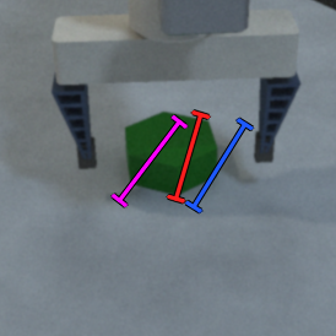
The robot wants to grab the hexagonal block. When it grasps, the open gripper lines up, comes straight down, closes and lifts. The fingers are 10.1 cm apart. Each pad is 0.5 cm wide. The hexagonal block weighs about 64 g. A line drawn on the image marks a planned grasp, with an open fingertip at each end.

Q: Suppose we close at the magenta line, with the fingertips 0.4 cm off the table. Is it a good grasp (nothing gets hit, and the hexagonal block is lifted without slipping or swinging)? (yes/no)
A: yes
